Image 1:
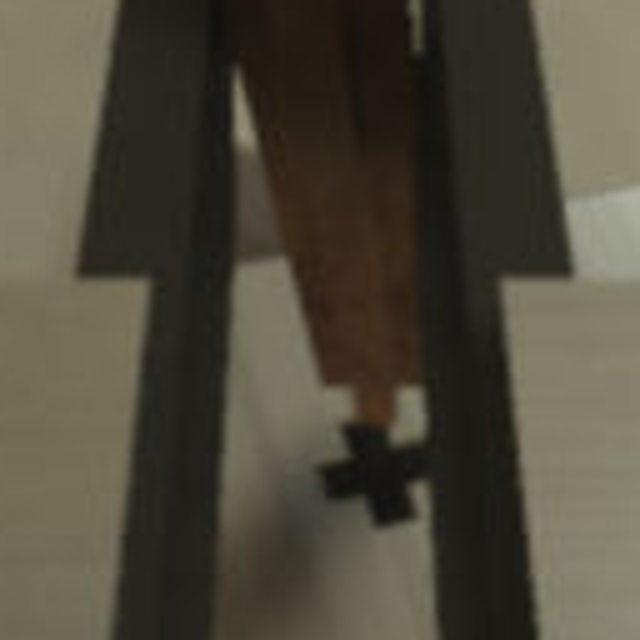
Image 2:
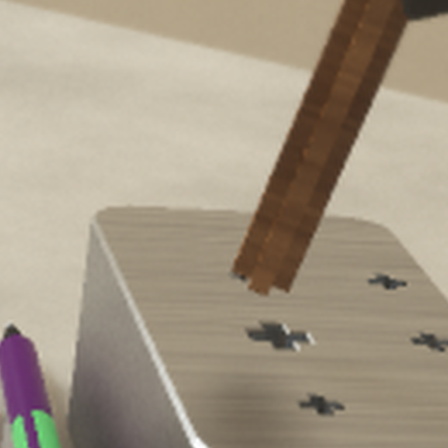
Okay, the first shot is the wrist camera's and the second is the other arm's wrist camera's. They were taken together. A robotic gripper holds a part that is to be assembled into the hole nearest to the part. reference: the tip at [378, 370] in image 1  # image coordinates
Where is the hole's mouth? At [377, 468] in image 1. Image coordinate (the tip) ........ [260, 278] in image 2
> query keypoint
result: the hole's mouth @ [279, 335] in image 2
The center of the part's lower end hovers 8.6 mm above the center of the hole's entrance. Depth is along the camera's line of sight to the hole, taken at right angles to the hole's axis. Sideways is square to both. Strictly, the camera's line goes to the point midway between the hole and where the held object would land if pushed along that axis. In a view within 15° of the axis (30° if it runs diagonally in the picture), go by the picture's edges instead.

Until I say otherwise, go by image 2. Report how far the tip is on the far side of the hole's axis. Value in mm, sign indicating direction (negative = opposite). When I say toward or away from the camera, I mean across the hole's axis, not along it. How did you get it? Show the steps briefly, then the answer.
Image 2: tip at [260, 278], hole at [279, 335]
Image 1: tip at [378, 370], hole at [377, 468]
Let g be the gap along the axis, d the offset away from image 2's camera, and s the offset to the right in image 2
s ≈ -3.8 mm
In image 2 it looks 7.5 mm out along the axis: 0.93 g + 0.38 d = 7.5
In image 1 it looks -2.7 mm across the axis (right is positive): 0.93 d + 0.38 s = -2.7
Solving: g = 8.6 mm, d = -1.4 mm
=> -1.4

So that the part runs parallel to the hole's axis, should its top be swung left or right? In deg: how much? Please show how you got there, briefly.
Tip at [260, 278]
30 mm back along its center line: [338, 97]
If it were straight, that would be at [293, 67]
The difference has a component of 48.7 px right
At about 7.7 px/mm, that's 48.7 / 7.7 = 6.3 mm
Its top leans asin(6.3 / 30) = 12° that way, so its tip points left
=> left, 12 deg

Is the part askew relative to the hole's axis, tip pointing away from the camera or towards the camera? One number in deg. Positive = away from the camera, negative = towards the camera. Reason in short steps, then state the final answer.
If it were straight, the part would be seen about 69° from end-on
It's seen about 57° from end-on
Its top leans 69 - 57 = 12° towards the camera, so its tip points away from the camera
=> 12

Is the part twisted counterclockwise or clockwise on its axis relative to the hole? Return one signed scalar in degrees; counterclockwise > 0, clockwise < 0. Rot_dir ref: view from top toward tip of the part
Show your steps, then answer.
Across its tip, its midline runs from [232, 267] to [289, 288]
Matched to the hole, that would run from [232, 273] to [288, 283]
So it's rolled about 18° clockwise
=> -18
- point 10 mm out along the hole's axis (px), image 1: [401, 410]
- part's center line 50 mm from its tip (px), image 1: [338, 121]
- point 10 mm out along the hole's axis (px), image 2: [290, 269]
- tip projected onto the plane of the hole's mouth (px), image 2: [251, 335]
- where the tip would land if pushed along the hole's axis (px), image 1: [359, 421]

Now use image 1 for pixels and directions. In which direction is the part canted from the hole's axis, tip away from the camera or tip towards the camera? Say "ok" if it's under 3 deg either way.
away

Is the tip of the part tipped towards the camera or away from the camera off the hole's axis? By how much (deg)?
away, 16 deg
